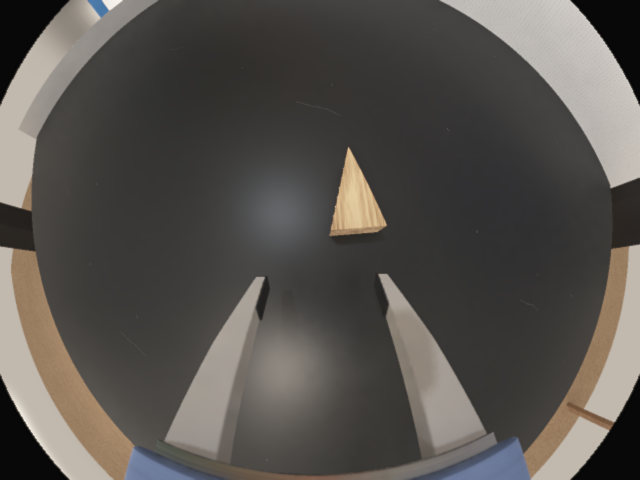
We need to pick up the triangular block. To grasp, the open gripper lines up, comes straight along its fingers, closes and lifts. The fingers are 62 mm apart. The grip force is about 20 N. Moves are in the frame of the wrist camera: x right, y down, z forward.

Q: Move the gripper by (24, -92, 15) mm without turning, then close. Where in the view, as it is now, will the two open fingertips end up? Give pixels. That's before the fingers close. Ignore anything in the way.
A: (310, 142) and (397, 144)

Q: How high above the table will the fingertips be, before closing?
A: 35 mm

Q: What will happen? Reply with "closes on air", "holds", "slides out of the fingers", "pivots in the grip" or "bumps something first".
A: closes on air
